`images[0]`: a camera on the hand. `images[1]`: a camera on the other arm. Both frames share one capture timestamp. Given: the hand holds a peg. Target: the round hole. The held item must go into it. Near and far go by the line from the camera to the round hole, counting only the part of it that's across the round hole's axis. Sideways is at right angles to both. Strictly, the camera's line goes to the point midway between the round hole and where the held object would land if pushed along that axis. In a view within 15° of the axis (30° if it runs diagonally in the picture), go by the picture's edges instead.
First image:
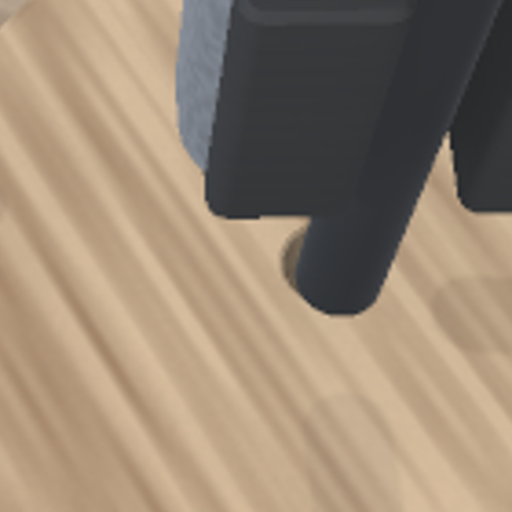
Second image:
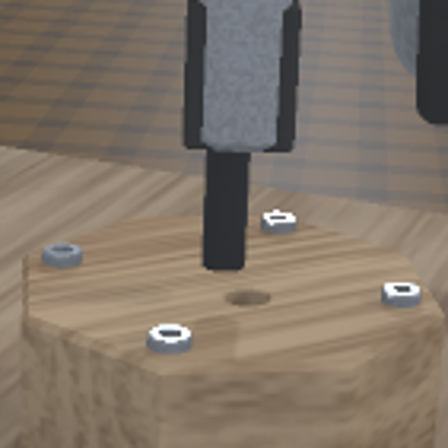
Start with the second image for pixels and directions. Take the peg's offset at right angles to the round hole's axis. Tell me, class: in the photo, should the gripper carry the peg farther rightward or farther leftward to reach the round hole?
It should carry it farther rightward.
